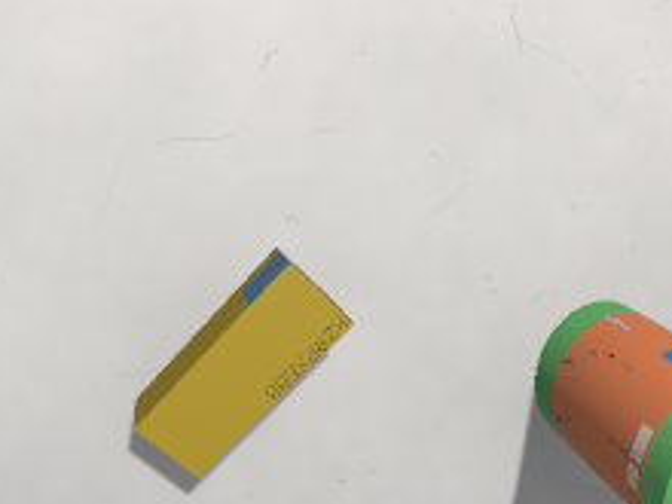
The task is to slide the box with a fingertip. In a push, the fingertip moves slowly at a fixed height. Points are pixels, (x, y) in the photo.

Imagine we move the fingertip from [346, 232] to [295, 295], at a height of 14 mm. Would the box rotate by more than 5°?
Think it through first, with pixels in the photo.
In the photo, it goes mostly down.
The center of mass is at [238, 363].
The push's line passes through the center of mass.
Pushing down, through the center of mass, slides it with almost no turn.
Answer: No
